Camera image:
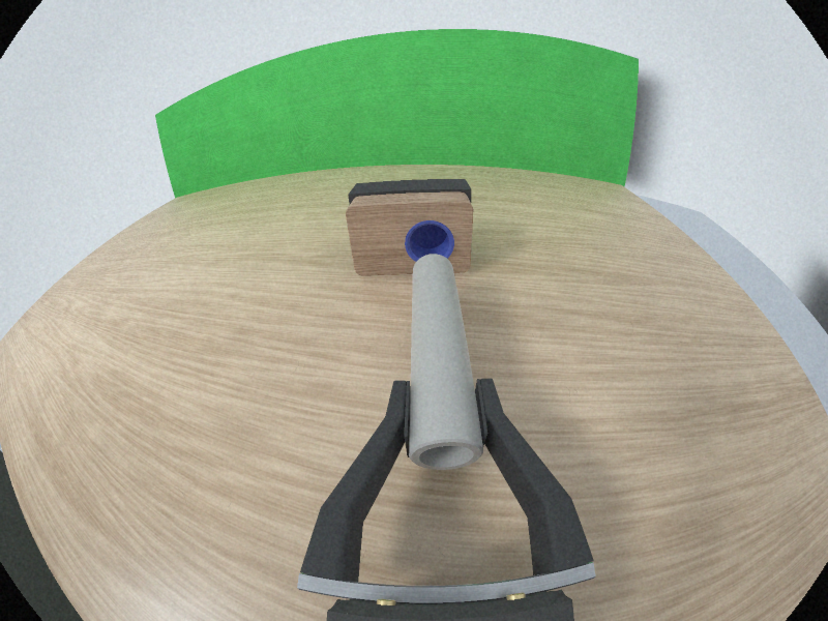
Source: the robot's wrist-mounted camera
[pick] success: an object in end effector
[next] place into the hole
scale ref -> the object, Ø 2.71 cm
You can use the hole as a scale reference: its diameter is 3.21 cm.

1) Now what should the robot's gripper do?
It's lined up and straight, so push it straight in.
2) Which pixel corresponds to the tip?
(433, 271)
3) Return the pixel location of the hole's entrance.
(429, 244)
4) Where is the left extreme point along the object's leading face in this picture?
(412, 273)
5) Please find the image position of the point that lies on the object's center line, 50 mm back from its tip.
(437, 320)
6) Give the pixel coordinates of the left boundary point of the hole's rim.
(409, 245)
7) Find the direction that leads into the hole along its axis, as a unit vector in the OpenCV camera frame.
[0.02, -0.62, 0.78]
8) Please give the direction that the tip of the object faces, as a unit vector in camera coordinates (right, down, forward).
[0.01, -0.62, 0.78]
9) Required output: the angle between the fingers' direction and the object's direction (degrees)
1 degree
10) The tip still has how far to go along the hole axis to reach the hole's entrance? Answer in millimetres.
45.1 mm
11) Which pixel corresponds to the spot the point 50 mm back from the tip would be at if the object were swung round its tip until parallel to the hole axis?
(436, 320)
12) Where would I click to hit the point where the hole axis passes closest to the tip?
(431, 273)
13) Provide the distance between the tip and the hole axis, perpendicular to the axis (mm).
1.5 mm
